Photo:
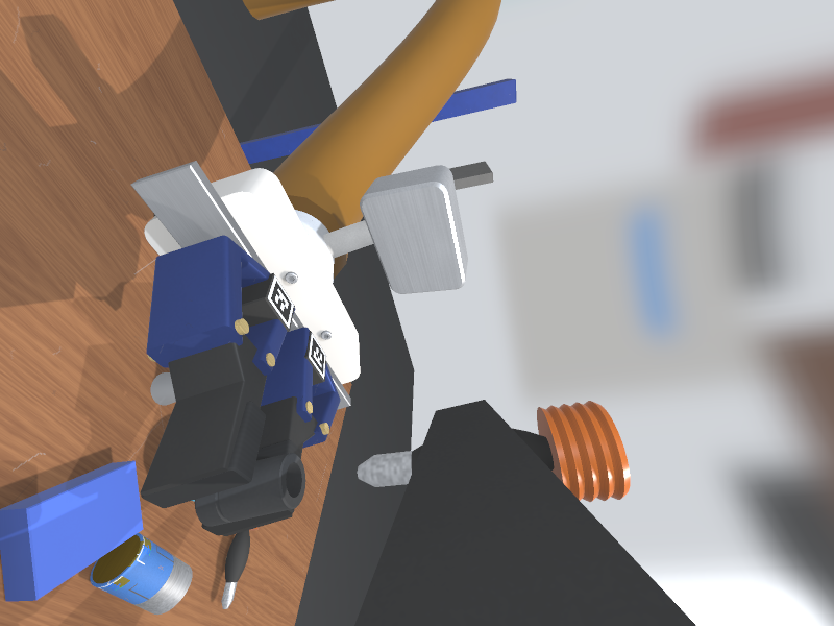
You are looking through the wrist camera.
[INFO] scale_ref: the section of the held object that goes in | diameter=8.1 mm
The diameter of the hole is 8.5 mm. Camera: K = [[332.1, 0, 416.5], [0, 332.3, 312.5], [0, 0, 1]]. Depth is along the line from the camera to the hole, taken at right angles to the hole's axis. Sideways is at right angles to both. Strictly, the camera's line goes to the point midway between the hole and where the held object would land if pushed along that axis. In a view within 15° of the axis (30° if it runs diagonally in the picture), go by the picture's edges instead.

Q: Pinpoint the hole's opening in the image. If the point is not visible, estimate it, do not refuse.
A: [294, 479]
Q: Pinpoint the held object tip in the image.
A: [359, 472]
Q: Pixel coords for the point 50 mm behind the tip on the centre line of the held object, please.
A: [544, 453]
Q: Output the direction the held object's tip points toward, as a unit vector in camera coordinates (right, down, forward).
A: [-0.98, 0.17, 0.14]
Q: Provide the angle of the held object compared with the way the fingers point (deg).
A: 85°
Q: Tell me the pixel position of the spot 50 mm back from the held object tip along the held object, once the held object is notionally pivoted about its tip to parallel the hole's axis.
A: [538, 433]
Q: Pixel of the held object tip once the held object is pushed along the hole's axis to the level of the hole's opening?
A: [306, 484]
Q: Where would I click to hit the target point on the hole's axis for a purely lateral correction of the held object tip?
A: [350, 467]
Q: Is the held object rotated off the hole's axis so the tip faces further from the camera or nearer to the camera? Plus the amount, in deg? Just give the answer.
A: further, 2°
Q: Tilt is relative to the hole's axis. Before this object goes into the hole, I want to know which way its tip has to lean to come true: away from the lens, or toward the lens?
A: Toward the lens
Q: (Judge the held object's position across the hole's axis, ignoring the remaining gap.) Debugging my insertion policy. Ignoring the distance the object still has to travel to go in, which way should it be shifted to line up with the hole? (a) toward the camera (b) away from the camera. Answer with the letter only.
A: a
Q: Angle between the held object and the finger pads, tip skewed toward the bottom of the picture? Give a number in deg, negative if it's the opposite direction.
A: -4
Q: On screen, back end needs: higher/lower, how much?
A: Higher, 6°
